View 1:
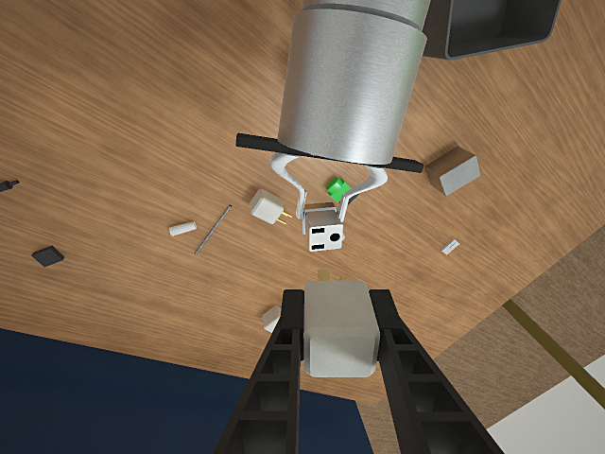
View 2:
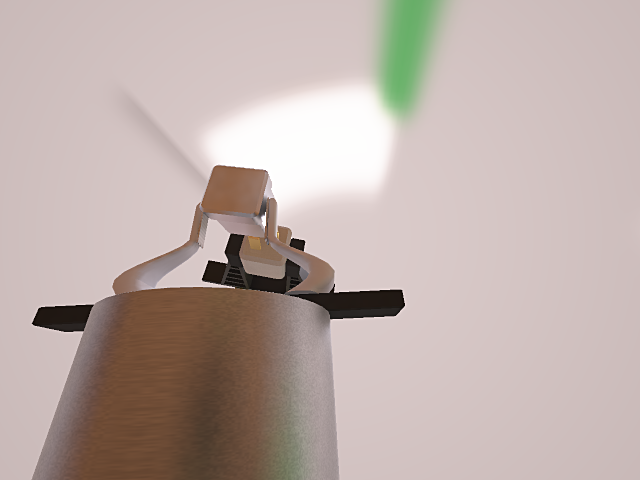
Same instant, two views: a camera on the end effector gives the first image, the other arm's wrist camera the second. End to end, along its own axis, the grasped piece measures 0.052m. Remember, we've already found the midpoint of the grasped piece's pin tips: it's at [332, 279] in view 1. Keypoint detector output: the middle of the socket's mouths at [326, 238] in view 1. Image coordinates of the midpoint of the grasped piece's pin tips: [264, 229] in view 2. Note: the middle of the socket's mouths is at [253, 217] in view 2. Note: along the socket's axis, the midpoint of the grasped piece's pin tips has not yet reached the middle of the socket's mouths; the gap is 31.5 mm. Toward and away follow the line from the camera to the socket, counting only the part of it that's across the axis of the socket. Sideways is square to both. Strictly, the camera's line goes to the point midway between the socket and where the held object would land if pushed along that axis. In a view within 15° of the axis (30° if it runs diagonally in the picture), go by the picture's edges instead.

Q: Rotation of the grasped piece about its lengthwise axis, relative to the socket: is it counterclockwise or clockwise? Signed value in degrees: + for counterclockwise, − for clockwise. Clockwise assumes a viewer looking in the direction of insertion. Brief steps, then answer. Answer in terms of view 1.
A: Across its tip, its midline runs from [317, 279] to [346, 279]
Matched to the socket, that would run from [317, 279] to [346, 279]
So it's rolled about 0°
Answer: 0

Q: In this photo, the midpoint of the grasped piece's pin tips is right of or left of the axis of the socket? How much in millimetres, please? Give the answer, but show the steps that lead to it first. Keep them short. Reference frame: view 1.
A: Tip at [332, 279], socket at [326, 238]
Gap along the axis ≈ 31.5 mm
Pushed straight in, it lands at [320, 246]
Its miss has a component of 7.4 px left
Scale that way ≈ 1.55 px/mm
Offset = 7.4 / 1.55 = 4.8 mm
Answer: 4.8 mm left

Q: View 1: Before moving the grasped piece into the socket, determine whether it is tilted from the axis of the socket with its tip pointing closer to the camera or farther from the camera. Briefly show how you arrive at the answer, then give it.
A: Tip at [332, 279]
50 mm back along its center line: [340, 353]
If it were straight, that would be at [359, 360]
The difference has a component of 10.1 px closer to the camera
At about 1.36 px/mm, that's 10.1 / 1.36 = 7.4 mm
Its back end leans asin(7.4 / 50) = 9° that way, so its tip points farther from the camera
Answer: farther

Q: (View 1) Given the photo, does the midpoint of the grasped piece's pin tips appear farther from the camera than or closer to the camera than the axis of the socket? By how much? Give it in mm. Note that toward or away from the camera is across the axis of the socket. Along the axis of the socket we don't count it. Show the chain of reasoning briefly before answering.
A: View 1: tip at [332, 279], socket at [326, 238]
View 2: tip at [264, 229], socket at [253, 217]
Let g be the gap along the axis, d the offset away from view 1's camera, and s the offset to the right in view 1
s ≈ -4.8 mm
In view 1 it looks 22.9 mm out along the axis: 0.61 g + 0.79 d + 0.02 s = 22.9
In view 2 it looks 9.8 mm out along the axis: 0.49 g - 0.42 d + 0.76 s = 9.8
Solving: g = 31.5 mm, d = 4.8 mm
Answer: 4.8 mm farther

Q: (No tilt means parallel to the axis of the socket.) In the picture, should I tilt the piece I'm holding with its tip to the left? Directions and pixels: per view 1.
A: Yes

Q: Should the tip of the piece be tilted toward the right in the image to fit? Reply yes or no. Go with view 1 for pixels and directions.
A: no

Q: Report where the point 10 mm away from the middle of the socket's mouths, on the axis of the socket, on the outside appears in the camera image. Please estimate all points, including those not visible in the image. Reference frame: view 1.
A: [329, 247]

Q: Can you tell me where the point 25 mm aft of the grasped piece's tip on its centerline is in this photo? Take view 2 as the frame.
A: [266, 245]

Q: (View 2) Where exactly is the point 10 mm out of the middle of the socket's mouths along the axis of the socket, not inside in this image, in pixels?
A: [258, 225]

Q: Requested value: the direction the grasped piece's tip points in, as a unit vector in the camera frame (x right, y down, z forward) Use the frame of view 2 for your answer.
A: [0.12, -0.42, -0.90]

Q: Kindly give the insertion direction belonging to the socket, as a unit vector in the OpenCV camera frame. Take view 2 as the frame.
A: [-0.06, -0.35, -0.93]

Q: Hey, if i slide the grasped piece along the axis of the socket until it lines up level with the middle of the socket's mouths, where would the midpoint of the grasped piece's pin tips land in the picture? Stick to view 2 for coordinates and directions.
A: [249, 206]

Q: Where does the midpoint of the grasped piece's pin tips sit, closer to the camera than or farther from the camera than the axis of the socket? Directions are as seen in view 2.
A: farther

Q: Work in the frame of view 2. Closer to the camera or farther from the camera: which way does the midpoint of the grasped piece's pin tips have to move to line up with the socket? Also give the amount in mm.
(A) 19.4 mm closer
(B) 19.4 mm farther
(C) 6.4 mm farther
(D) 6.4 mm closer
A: D
